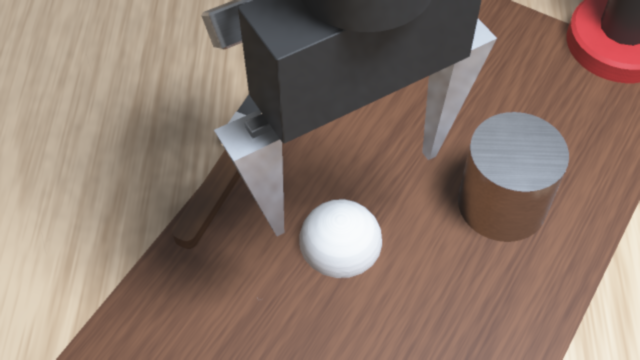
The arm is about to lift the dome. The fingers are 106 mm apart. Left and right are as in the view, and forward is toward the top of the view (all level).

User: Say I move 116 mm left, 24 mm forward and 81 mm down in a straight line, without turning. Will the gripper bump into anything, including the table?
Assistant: No.
